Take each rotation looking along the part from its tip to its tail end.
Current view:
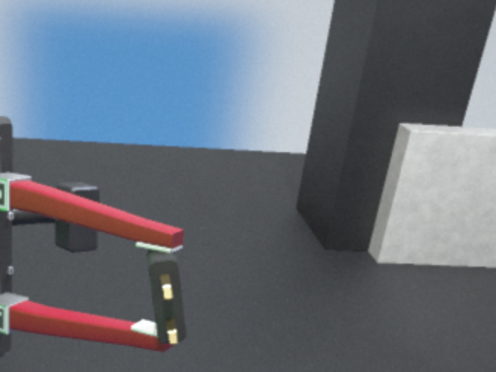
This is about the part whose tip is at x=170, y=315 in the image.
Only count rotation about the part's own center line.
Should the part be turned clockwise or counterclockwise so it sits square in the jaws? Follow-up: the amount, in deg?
Clockwise, 11°
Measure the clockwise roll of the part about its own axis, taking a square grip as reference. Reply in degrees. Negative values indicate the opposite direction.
-11
